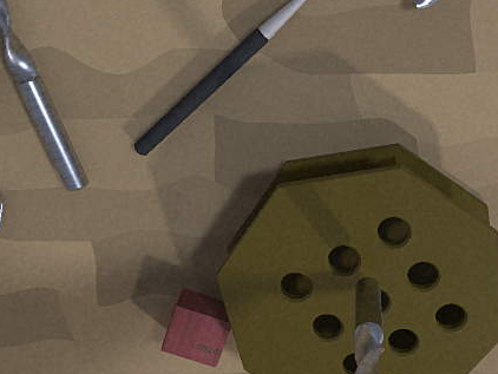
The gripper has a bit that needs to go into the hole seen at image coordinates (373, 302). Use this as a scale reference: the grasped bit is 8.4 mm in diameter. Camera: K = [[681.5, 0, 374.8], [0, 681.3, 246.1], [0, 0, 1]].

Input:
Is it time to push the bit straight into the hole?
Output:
No. Swing the bit's back end 10° away from the camera, pivoting on its leading end. Move the bit 2.1 mm right and 12.1 mm away from the camera. Then slide it straight in.
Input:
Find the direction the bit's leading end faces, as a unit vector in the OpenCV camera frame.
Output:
[-0.02, -0.28, 0.96]
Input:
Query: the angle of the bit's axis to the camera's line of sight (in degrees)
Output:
20
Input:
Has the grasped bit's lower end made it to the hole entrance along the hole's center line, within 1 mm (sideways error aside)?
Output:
No
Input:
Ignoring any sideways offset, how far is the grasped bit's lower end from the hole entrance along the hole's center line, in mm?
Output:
9.9 mm
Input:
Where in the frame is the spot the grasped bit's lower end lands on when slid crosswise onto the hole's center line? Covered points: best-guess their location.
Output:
[374, 317]
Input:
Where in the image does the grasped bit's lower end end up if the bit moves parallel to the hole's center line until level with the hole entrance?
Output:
[367, 273]
